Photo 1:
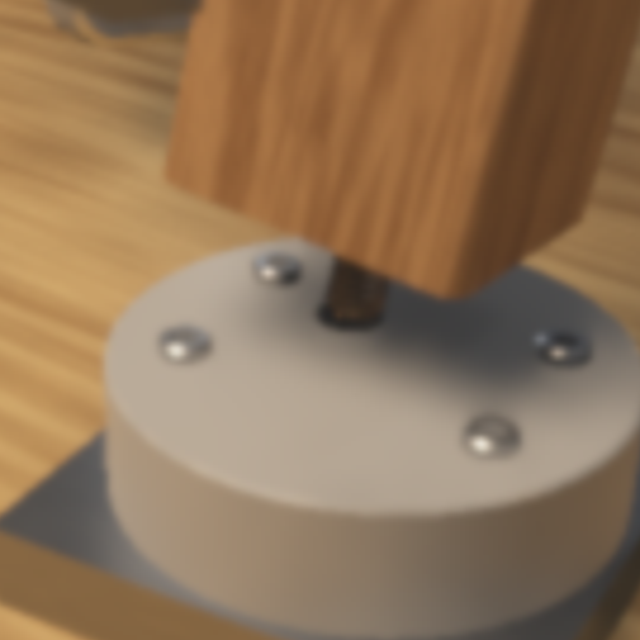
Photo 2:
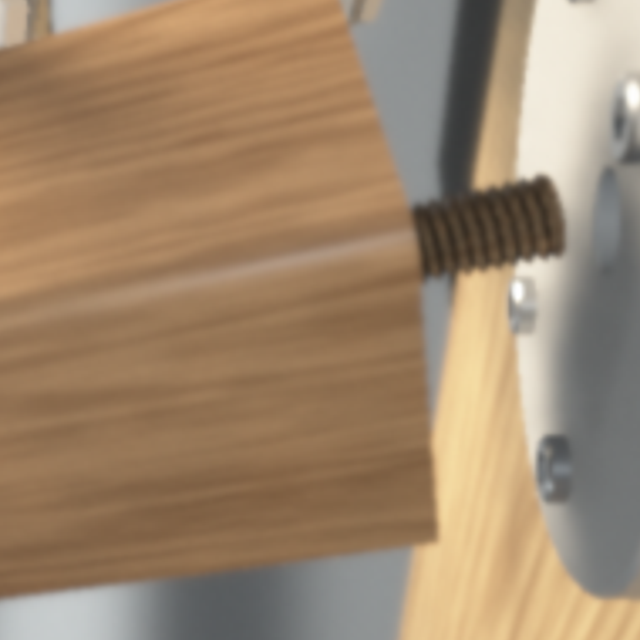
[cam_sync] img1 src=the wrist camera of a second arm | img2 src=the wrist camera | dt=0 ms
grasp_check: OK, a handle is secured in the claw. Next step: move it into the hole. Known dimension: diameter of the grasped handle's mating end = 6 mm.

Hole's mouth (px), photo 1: (349, 314)
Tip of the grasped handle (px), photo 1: (352, 306)
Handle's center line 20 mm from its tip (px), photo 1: (402, 106)
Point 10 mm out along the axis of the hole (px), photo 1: (355, 221)
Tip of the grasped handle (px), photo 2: (554, 215)
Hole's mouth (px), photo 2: (605, 220)
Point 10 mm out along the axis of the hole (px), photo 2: (438, 226)
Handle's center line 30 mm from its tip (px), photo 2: (114, 306)
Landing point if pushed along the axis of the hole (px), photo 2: (595, 213)
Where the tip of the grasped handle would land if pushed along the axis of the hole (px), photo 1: (351, 328)

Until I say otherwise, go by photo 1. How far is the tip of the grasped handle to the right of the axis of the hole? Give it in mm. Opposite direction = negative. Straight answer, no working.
0

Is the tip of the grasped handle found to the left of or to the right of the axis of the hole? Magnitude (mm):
0 mm

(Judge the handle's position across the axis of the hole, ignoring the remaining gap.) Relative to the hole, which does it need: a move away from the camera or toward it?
away

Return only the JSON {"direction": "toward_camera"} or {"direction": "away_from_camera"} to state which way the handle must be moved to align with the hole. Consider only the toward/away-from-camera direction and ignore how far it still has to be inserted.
{"direction": "away_from_camera"}

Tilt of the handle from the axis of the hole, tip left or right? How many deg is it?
Left, 10°

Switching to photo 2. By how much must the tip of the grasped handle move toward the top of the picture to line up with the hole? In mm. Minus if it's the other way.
0

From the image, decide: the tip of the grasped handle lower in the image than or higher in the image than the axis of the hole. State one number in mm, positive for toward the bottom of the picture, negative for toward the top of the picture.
0
